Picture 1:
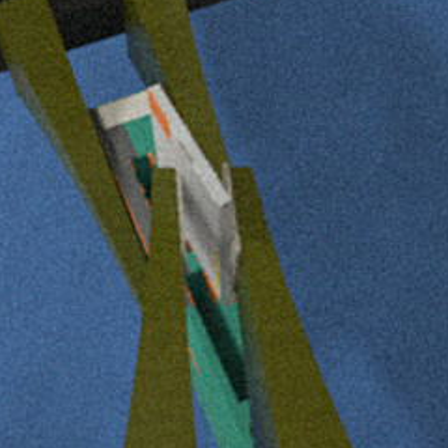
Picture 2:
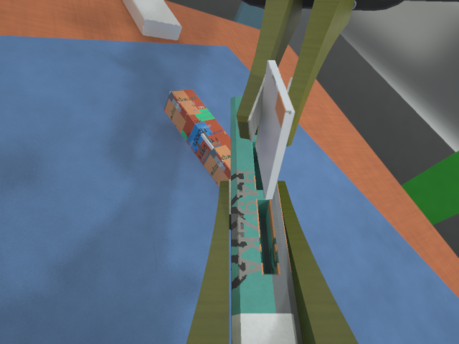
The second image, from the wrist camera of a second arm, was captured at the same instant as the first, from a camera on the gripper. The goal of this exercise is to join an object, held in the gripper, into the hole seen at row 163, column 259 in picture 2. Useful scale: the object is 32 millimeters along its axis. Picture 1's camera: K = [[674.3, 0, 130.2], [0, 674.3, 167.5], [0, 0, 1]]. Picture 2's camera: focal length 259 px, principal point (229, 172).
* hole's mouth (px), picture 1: (219, 331)
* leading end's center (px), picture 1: (195, 242)
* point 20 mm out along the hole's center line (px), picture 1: (221, 284)
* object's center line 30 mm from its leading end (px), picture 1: (187, 148)
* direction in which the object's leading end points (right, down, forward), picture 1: [0.12, 0.55, 0.83]
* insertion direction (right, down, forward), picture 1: [0.09, 0.57, 0.82]
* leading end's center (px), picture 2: (262, 170)
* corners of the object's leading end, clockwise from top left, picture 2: (255, 146), (260, 146), (272, 199), (265, 199)
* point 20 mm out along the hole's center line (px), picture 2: (264, 123)
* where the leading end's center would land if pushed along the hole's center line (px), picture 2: (260, 190)
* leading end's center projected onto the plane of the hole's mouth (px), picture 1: (195, 268)

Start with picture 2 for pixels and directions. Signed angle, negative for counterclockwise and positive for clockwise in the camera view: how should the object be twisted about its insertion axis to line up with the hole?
4°

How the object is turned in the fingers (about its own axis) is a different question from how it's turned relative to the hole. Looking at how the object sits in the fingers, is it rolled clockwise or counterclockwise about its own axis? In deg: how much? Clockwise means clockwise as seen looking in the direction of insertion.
counterclockwise, 23°

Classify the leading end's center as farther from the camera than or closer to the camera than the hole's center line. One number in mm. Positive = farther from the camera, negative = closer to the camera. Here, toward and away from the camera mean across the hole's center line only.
-13

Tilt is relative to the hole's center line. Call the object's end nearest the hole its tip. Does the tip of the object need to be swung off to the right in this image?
Yes.

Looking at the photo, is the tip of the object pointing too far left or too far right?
It's pointing too far left.

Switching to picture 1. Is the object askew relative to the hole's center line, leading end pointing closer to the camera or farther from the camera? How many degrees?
farther, 1°
